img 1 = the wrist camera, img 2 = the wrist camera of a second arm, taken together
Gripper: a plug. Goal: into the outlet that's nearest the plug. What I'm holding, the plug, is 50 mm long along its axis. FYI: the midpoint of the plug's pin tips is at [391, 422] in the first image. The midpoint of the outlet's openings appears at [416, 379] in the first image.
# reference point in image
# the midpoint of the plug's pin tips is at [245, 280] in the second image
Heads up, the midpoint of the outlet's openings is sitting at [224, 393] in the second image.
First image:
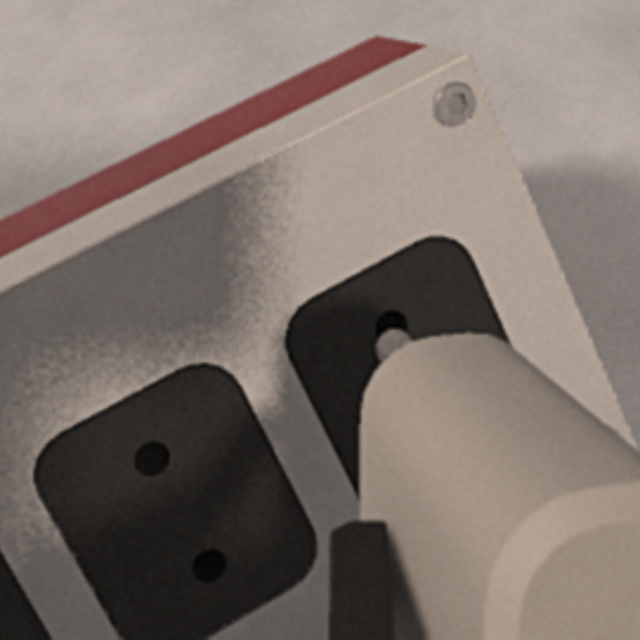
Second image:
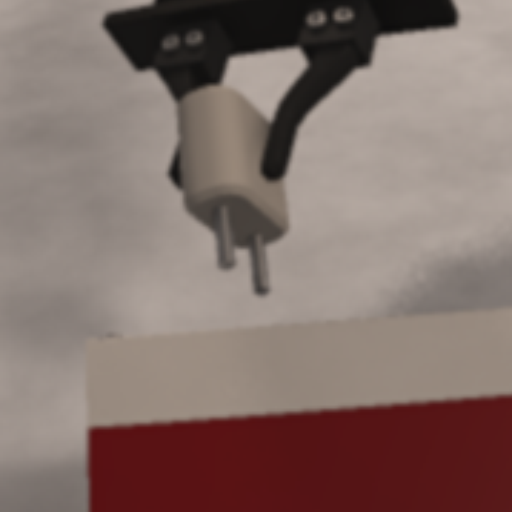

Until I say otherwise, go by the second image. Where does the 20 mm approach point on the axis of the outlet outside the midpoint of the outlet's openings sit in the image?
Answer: [219, 320]
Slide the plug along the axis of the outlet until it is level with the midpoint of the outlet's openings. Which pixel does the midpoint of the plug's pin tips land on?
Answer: [251, 376]
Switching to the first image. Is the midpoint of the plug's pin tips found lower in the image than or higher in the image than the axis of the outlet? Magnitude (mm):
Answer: Higher, 6.8 mm
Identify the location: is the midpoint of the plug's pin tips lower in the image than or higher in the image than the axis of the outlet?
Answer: Higher
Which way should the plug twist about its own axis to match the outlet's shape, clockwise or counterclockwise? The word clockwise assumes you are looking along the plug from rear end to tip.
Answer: Counterclockwise
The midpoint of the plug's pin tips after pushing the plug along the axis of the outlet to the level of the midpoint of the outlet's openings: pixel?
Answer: [343, 342]
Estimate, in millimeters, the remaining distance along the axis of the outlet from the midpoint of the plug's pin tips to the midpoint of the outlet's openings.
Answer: 25.7 mm
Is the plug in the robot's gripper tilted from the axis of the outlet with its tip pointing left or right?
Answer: Left
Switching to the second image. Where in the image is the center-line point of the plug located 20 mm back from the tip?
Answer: [237, 211]
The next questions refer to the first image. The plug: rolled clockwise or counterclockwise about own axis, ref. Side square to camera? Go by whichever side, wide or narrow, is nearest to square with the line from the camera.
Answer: Clockwise
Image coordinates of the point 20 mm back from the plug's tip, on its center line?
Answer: [454, 511]
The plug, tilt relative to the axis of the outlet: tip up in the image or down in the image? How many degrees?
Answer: Down, 1 deg
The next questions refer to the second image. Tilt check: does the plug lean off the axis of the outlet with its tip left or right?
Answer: Right
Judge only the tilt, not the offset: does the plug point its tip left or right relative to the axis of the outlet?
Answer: Right
